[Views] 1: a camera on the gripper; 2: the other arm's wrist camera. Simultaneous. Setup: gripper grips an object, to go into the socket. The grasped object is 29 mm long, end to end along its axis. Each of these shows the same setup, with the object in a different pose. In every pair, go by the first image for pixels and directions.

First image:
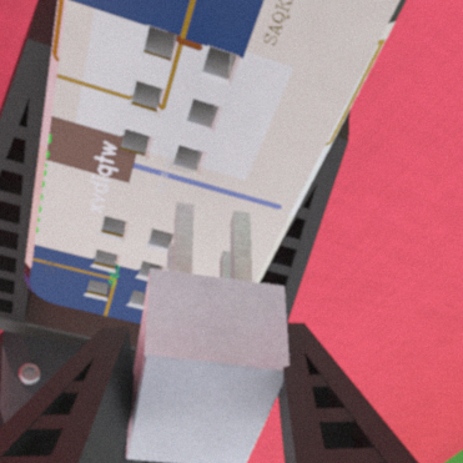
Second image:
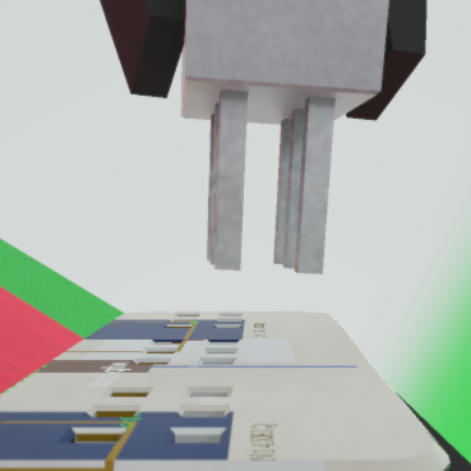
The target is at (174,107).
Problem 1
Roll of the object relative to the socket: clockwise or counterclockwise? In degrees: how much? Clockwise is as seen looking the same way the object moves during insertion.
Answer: Counterclockwise, 6°
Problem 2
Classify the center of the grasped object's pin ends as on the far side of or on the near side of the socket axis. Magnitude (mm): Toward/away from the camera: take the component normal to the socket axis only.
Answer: Far side, 15.9 mm
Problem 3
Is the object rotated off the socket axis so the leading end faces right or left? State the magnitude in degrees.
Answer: Left, 3°
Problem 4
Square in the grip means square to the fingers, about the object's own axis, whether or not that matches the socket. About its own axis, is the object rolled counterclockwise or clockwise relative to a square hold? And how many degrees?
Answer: Clockwise, 13°
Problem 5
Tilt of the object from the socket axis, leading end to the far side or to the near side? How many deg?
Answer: Near side, 1°
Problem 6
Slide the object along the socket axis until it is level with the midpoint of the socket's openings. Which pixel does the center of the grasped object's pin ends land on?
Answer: (207,201)
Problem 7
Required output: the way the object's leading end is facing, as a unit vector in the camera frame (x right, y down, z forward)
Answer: [-0.02, -0.85, 0.53]

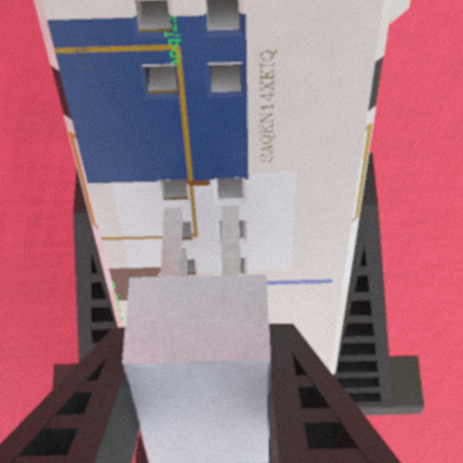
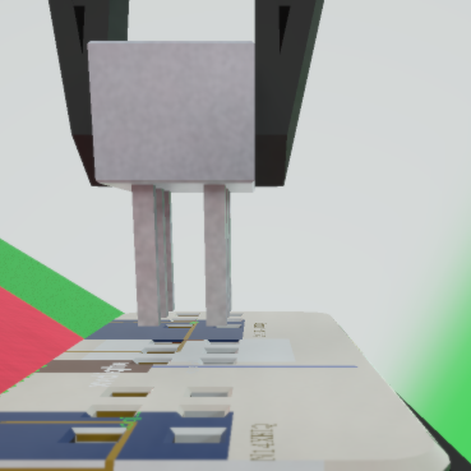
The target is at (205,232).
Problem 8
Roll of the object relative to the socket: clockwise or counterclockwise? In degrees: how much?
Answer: 0°
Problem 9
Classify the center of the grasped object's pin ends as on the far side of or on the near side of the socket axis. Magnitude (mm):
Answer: 0.0 mm
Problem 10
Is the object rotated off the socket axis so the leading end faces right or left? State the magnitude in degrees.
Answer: 0°
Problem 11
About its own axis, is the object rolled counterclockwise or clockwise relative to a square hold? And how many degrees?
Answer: 0°
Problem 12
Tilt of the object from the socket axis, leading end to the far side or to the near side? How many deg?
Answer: 0°
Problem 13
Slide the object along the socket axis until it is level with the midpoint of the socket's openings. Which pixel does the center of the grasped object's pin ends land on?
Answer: (205,232)
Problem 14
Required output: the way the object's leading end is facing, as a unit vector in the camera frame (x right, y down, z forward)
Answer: [-0.02, -0.85, 0.53]

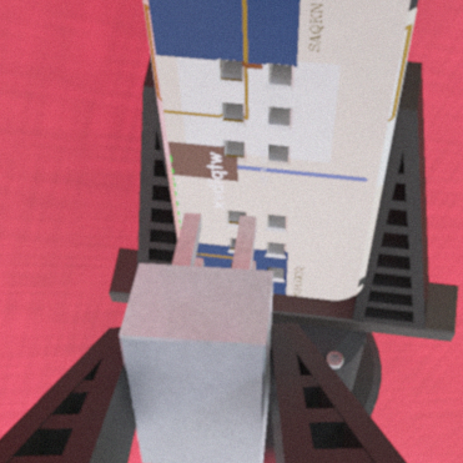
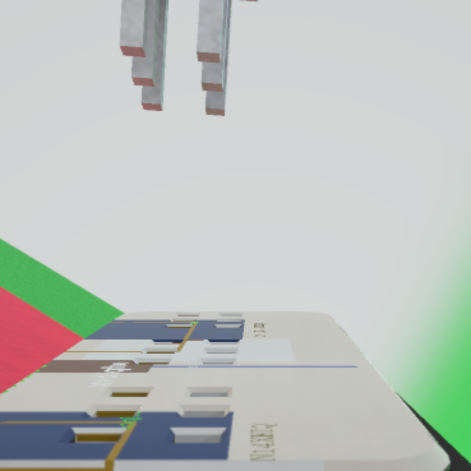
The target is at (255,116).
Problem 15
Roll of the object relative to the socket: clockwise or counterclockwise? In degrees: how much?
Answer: 0°
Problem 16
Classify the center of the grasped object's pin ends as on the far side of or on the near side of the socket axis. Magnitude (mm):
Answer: Far side, 1.9 mm
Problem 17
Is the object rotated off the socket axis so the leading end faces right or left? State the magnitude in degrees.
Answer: Left, 2°
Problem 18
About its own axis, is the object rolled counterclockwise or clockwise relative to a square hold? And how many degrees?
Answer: Clockwise, 1°
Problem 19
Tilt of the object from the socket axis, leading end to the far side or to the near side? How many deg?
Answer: Far side, 12°
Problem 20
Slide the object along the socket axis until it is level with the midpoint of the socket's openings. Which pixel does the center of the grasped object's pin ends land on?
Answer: (253,124)
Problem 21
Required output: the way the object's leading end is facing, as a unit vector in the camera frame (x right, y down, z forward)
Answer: [0.09, -0.76, 0.64]

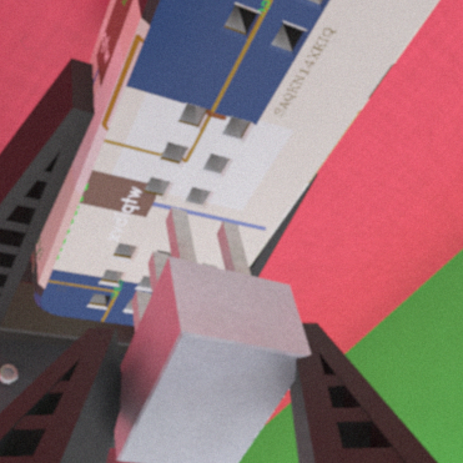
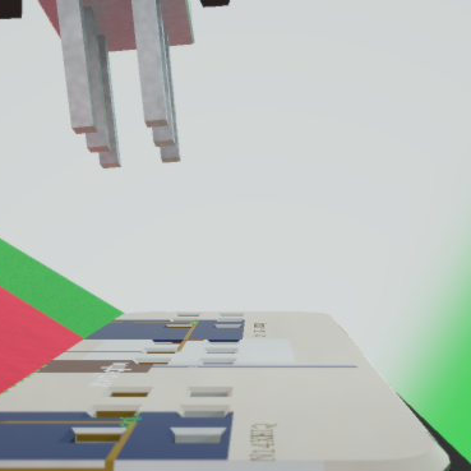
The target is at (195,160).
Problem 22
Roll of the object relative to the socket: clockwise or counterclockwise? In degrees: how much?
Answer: Counterclockwise, 1°
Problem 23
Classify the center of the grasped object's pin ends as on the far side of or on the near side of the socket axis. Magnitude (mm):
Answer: Near side, 3.7 mm
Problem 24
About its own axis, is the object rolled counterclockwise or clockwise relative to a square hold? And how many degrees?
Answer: Clockwise, 25°
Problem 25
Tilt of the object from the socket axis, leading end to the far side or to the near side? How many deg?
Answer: Far side, 11°
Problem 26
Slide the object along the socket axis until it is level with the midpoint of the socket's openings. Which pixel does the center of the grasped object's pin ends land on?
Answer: (161,149)
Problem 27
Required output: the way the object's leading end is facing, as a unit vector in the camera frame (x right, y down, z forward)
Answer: [-0.17, -0.77, 0.61]

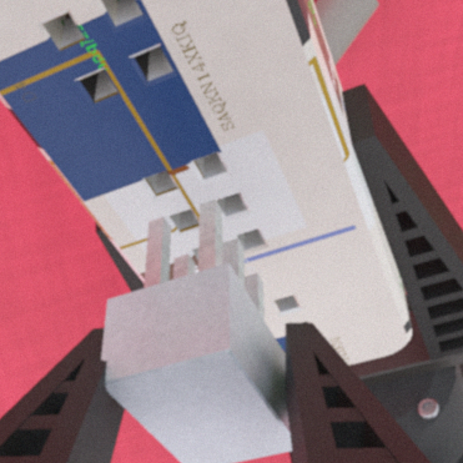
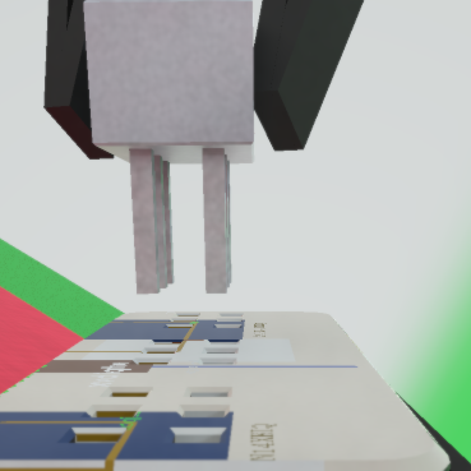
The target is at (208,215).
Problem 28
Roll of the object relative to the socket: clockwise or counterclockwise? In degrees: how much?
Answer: 0°
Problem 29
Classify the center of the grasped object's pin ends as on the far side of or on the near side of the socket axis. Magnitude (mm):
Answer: Far side, 0.1 mm
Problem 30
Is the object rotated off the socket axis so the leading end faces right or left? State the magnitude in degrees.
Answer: 0°
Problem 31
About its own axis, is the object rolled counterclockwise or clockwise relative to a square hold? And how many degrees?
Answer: Counterclockwise, 21°
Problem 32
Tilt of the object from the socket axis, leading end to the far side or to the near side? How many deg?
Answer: 0°
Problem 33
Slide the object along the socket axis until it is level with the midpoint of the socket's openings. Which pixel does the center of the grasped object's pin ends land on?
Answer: (208,215)
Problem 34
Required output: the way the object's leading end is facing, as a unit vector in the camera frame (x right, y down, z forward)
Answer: [-0.02, -0.85, 0.53]
